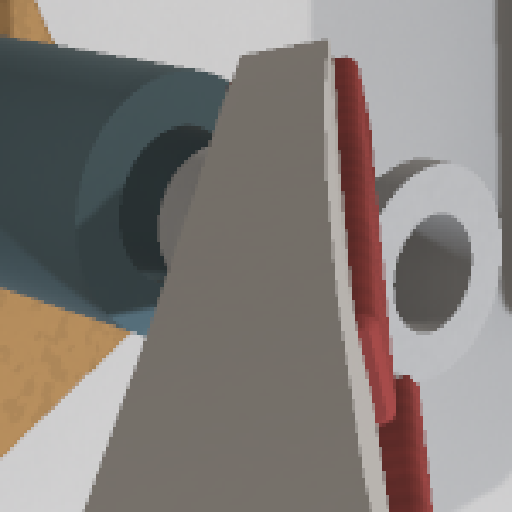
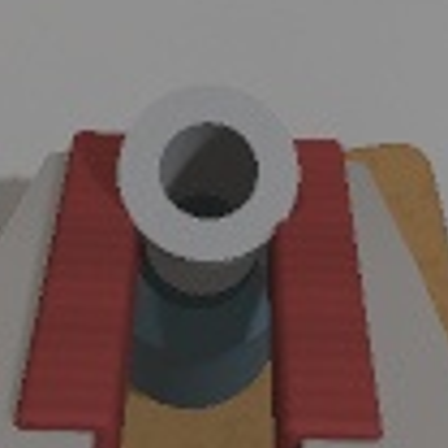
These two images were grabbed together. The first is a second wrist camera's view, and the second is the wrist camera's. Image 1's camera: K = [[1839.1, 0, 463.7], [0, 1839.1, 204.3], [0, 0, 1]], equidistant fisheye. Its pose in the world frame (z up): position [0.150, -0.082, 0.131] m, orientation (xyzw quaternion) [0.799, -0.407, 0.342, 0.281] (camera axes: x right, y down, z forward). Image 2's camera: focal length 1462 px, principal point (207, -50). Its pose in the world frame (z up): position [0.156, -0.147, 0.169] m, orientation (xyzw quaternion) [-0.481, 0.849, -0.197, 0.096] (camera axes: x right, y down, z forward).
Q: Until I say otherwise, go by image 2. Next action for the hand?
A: It's lined up and straight, so guide it straight in.
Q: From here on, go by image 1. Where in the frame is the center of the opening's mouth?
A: (180, 205)
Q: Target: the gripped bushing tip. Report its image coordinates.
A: (213, 217)
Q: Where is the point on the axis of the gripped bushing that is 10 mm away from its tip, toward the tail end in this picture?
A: (318, 244)
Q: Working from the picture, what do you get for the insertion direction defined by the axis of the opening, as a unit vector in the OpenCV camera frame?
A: [-0.78, -0.17, 0.61]
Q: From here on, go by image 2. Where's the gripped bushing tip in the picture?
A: (202, 236)
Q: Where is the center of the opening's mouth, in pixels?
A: (197, 246)
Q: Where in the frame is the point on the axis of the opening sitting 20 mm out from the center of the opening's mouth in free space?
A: (202, 182)
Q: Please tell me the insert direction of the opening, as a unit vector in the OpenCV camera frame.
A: [-0.03, 0.43, 0.90]
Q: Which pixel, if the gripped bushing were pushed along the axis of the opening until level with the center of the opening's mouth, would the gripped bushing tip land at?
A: (201, 245)
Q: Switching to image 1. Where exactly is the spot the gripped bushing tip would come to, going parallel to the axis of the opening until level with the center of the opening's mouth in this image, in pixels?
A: (183, 209)
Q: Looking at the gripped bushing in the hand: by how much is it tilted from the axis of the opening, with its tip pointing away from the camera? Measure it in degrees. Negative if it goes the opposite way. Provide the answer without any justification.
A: 0.0
